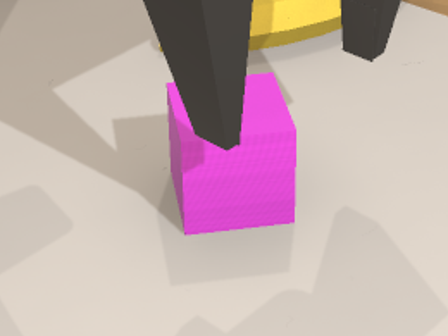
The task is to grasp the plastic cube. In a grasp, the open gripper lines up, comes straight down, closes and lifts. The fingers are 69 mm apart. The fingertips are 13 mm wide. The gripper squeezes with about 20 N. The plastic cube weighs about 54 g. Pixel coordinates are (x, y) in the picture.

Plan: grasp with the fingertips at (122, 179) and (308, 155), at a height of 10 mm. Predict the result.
It's held firmly, and lifts cleanly.
